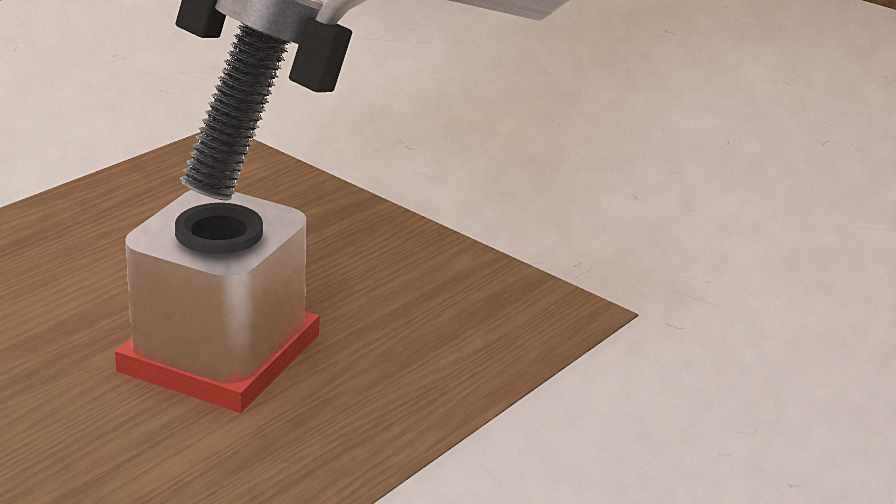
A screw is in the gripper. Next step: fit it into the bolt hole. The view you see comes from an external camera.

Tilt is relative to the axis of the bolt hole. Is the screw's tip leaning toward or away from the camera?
It's leaning toward the camera.

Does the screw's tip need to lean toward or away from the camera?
It needs to lean away from the camera.

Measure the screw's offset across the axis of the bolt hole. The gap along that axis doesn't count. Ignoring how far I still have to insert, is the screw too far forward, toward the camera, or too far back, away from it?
It's too far forward.

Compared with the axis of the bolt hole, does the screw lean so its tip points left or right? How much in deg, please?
left, 21°

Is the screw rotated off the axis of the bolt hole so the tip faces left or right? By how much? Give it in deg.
left, 21°
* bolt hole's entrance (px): (219, 223)
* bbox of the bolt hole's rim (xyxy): [190, 209, 247, 236]
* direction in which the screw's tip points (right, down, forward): [-0.38, 0.91, 0.19]
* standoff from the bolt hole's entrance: 14.0 mm
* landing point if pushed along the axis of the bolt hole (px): (206, 232)
